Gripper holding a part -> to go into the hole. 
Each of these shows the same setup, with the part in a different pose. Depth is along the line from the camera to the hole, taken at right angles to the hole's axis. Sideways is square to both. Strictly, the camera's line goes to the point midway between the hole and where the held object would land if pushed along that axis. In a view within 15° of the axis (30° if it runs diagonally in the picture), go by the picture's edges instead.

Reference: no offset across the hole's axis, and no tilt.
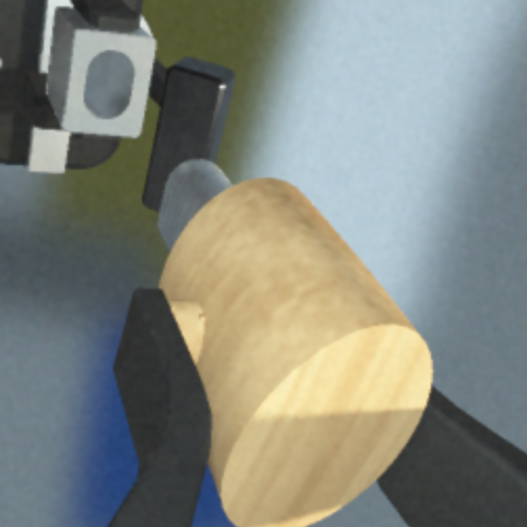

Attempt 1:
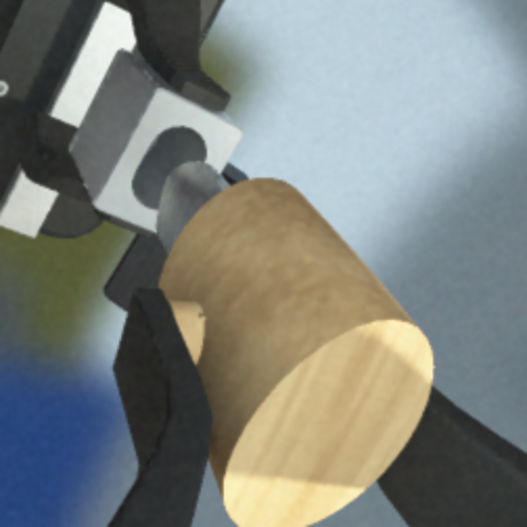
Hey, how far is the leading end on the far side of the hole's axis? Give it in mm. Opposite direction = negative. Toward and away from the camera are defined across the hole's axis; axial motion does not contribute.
-2
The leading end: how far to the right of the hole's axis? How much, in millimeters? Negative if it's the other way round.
-1
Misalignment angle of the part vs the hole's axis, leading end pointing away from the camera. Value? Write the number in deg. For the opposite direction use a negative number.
0
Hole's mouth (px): (169, 169)
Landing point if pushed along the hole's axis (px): (160, 164)

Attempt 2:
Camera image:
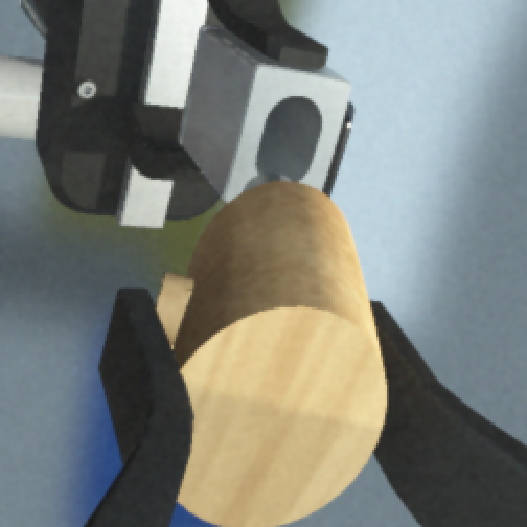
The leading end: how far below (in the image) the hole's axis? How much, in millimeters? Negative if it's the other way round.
12
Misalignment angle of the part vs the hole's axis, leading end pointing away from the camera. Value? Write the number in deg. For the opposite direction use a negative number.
19
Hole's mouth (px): (289, 143)
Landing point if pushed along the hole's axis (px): (247, 191)

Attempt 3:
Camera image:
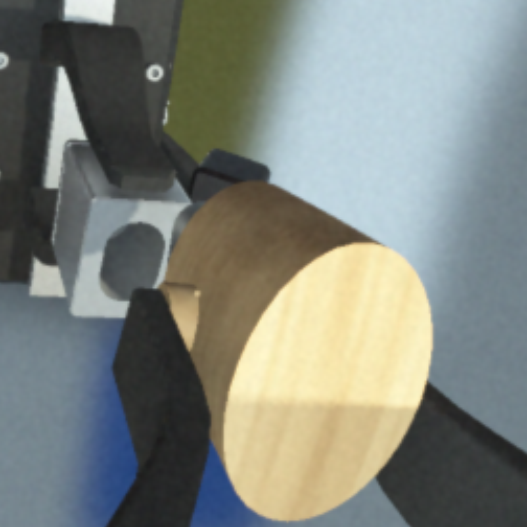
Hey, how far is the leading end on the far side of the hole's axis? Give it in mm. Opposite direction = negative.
-4
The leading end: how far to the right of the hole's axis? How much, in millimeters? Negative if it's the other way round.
12
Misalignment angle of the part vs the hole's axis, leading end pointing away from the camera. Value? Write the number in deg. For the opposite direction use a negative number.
15
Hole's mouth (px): (131, 263)
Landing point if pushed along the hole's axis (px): (179, 217)

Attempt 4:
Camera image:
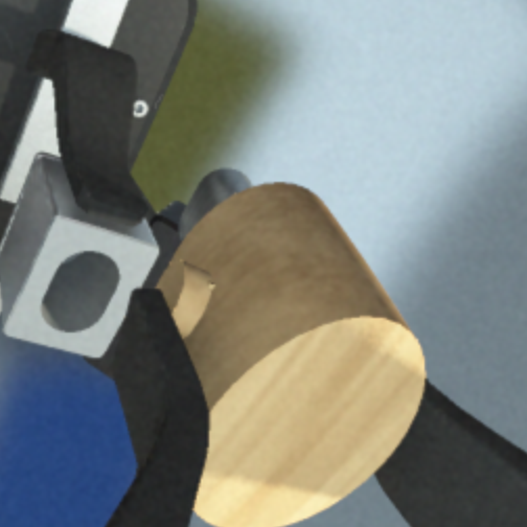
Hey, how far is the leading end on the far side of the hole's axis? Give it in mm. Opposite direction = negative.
-5
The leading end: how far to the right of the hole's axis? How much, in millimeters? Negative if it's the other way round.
27
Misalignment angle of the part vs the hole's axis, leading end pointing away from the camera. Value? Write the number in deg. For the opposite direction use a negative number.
5
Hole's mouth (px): (80, 293)
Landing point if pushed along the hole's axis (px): (214, 207)

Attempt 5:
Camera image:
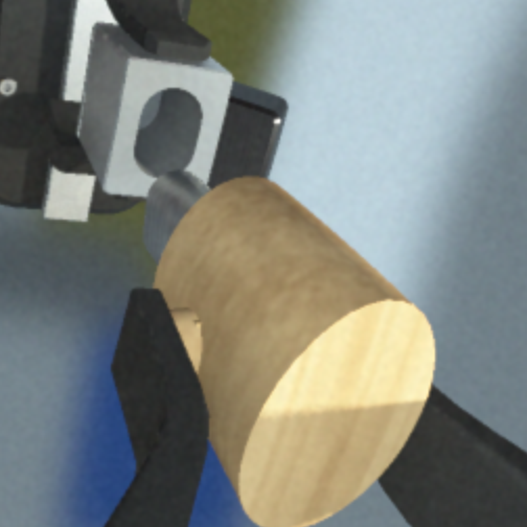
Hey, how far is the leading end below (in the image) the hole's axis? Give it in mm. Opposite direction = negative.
8
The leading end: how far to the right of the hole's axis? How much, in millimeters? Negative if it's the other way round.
-2
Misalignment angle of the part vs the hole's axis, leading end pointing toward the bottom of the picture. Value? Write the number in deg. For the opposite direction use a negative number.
4
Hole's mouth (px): (168, 134)
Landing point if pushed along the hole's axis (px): (149, 175)
